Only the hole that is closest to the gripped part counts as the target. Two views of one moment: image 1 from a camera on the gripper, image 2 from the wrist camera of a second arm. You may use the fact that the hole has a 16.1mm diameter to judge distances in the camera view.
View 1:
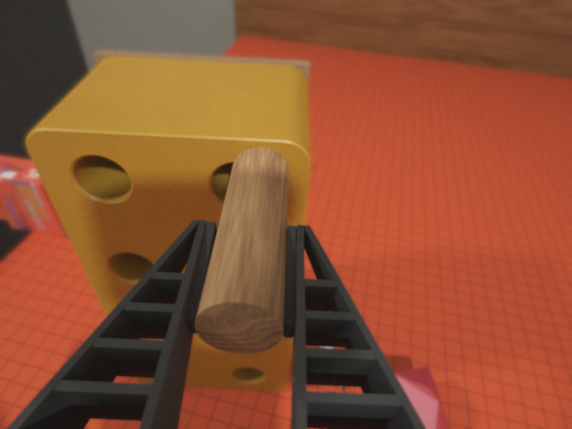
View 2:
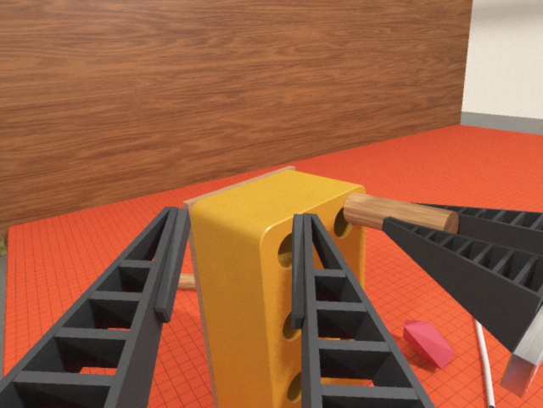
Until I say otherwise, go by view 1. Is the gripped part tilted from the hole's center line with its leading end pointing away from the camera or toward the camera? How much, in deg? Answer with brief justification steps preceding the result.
Leading end at (260, 172)
50 mm back along its center line: (239, 328)
If it were straight, that would be at (240, 334)
The difference has a component of 5.8 px toward the camera
At about 2.99 px/mm, that's 5.8 / 2.99 = 1.9 mm
Its rear end leans asin(1.9 / 50) = 2° that way, so its leading end points away from the camera
Answer: 2° away
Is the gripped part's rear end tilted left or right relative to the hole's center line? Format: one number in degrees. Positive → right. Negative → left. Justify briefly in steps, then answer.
Leading end at (260, 172)
50 mm back along its center line: (239, 328)
If it were straight, that would be at (240, 334)
The difference has a component of 2.1 px left
At about 5.59 px/mm, that's 2.1 / 5.59 = 0.4 mm
Its rear end leans asin(0.4 / 50) = 0° that way
Answer: 0
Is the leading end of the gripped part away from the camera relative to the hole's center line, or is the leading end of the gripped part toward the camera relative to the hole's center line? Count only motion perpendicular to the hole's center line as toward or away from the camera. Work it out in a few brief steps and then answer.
View 1: leading end at (260, 172), hole at (238, 187)
View 2: leading end at (352, 207), hole at (344, 222)
Let g be the gap along the axis, d the offset away from view 1's camera, and s the offset to the right in view 1
s ≈ 5.5 mm
In view 1 it looks -5.3 mm out along the axis: 0.63 g + 0.78 d - 0.03 s = -5.3
In view 2 it looks -8.5 mm across the axis (down is positive): 0.94 d - 0.35 s = -8.5
Solving: g = 0.5 mm, d = -7.0 mm
Answer: Toward
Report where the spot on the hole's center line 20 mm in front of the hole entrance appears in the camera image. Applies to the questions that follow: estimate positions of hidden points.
(229, 236)
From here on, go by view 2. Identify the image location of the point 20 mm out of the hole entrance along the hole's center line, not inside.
(378, 232)
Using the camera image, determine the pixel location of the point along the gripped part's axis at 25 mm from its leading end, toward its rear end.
(396, 217)
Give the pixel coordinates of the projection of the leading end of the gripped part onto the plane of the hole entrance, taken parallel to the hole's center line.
(351, 207)
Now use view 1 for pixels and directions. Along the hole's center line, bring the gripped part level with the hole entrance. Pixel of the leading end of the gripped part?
(260, 171)
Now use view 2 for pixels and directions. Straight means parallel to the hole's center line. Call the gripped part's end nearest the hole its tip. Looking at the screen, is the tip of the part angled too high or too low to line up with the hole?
Too low
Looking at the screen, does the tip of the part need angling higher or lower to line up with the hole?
Higher
